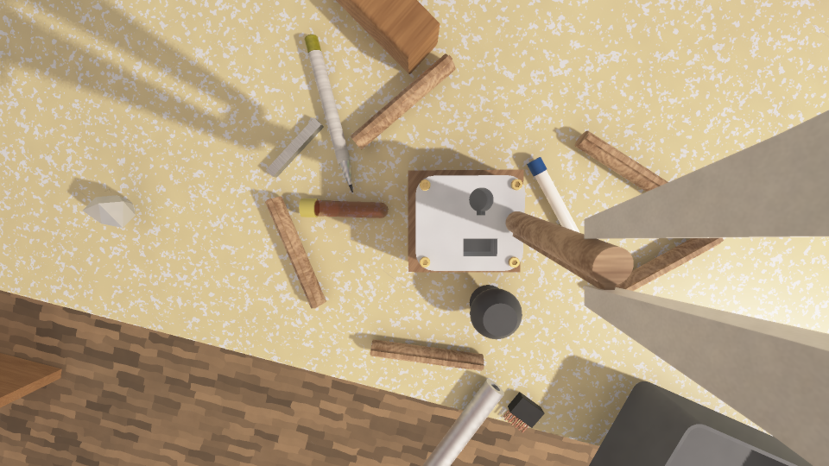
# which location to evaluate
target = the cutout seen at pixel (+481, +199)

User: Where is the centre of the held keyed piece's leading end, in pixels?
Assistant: (516, 222)

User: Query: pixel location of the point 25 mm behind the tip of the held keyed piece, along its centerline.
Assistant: (533, 229)

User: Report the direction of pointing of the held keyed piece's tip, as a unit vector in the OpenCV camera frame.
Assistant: [-0.01, -0.21, 0.98]

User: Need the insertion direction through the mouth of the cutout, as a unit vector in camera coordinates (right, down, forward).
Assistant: [0.03, -0.12, 0.99]

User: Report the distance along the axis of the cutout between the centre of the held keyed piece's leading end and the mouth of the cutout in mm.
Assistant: Can't tell exactly when looking along the axis: about 0 to 14 mm. A side view would help.

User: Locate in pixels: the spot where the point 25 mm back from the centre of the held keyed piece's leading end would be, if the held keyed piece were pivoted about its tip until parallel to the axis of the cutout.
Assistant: (532, 225)

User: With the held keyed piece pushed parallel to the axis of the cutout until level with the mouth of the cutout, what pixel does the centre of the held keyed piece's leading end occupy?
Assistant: (514, 221)

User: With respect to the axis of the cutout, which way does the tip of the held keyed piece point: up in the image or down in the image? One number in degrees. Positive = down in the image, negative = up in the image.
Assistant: -6

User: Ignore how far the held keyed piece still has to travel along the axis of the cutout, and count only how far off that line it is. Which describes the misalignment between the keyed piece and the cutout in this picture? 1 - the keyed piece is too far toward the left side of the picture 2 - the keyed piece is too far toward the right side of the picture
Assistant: 2

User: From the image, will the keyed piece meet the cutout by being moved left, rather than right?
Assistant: Yes

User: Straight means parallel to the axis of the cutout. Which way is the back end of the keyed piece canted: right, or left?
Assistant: It's canted right.

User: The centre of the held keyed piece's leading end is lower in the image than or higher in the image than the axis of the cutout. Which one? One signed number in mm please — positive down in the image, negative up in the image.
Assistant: 12.8

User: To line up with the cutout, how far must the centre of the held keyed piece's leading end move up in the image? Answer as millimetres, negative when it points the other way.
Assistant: 12.8
